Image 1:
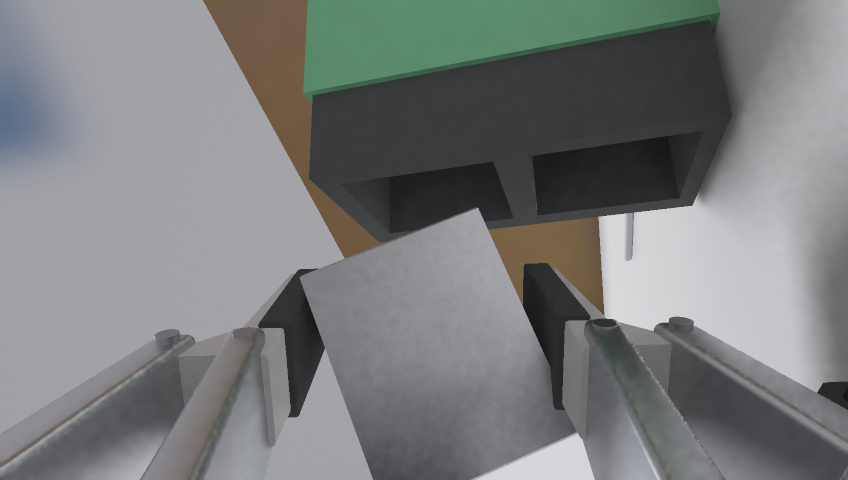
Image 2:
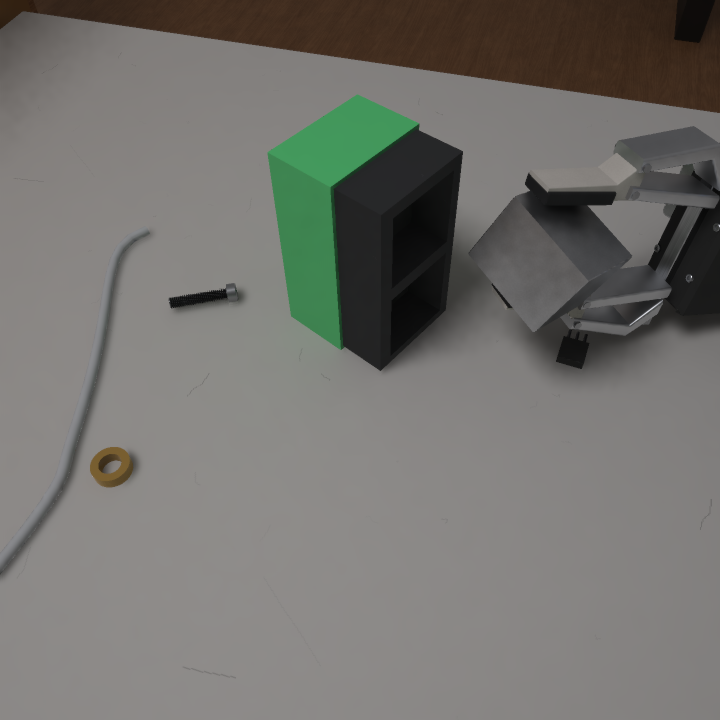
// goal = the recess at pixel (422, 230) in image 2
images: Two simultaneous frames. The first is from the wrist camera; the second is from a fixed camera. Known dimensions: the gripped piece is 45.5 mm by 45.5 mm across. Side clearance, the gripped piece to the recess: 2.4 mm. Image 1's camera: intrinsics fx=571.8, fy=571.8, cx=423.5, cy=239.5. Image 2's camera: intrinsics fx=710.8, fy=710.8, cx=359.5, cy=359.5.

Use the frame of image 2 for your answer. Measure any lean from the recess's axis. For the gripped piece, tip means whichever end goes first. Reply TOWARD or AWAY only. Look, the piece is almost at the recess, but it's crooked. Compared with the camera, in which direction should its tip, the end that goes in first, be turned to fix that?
AWAY
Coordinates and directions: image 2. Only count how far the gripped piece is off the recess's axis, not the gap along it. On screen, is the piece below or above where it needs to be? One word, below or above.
above
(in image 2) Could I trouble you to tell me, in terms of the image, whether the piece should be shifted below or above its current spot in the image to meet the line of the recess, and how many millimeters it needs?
Below, 29.6 mm
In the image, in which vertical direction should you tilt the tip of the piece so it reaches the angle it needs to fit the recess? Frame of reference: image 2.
Down
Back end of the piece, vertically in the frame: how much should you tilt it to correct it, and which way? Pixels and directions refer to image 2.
21°, up
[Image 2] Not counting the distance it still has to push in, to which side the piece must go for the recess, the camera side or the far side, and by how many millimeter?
To the camera side, 26.1 mm.
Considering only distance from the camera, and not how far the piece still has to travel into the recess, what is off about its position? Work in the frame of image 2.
It is too far from the camera
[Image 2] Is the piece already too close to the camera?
No
